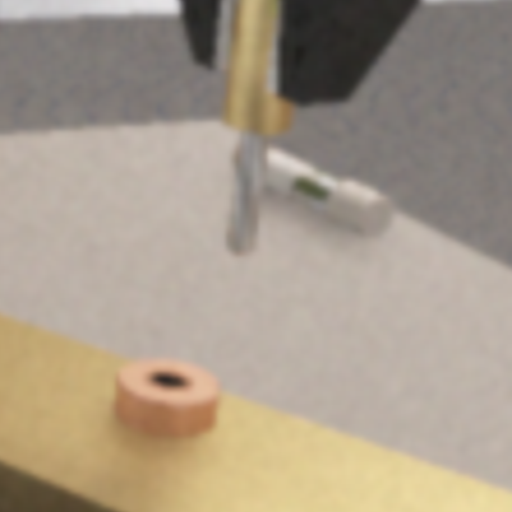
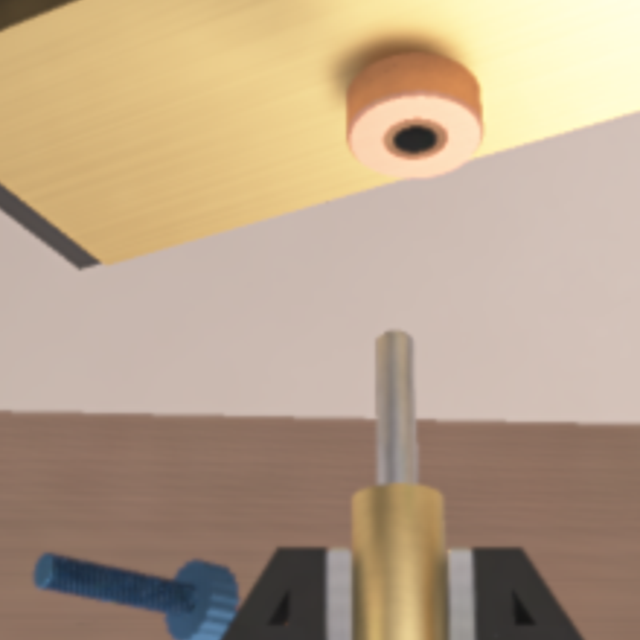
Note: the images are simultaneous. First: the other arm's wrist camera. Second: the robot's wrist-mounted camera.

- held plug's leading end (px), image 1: (239, 251)
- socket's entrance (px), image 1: (168, 380)
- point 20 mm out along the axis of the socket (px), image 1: (182, 246)
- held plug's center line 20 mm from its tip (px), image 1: (258, 109)
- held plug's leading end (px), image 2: (394, 336)
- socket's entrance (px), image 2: (415, 139)
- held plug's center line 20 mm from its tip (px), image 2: (397, 519)
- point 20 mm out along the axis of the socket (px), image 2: (423, 306)
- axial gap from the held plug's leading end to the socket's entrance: 19 mm
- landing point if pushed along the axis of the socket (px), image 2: (389, 182)
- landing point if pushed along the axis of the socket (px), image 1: (223, 380)

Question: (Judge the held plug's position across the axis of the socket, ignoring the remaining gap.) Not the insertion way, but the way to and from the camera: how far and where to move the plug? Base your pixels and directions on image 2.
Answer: 7 mm closer to the camera

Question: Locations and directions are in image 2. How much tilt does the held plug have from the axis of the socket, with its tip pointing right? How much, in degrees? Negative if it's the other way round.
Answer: 1

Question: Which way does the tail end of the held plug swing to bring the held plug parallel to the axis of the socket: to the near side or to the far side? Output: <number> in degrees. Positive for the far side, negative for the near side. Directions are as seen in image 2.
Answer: 0
